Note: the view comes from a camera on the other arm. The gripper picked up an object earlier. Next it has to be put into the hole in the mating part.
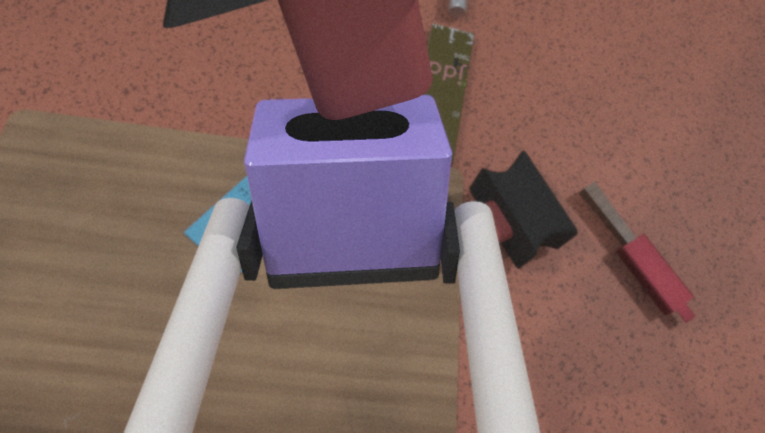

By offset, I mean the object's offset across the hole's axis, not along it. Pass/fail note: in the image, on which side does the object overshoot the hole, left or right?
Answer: Right
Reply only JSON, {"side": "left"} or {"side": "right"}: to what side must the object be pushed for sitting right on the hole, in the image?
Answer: {"side": "left"}
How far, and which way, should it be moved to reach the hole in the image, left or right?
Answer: 5.3 mm left
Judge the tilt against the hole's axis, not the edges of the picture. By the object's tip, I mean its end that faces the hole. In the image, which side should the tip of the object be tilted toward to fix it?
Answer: Left
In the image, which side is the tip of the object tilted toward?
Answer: Right
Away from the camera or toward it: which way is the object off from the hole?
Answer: away
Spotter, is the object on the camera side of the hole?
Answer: No
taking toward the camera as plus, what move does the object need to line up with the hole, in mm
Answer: +3.4 mm
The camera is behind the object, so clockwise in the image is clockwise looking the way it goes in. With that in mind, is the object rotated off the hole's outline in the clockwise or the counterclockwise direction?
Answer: It's rotated off in the counterclockwise direction.
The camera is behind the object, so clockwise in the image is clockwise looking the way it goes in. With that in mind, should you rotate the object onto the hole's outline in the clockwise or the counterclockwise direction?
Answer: Rotate it in the clockwise direction.
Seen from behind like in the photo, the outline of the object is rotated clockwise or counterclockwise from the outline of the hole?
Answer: counterclockwise
